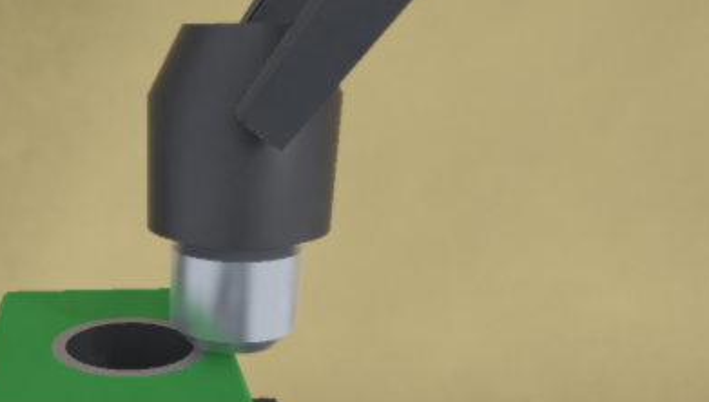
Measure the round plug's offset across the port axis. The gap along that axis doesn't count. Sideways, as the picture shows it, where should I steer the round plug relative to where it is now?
Further left
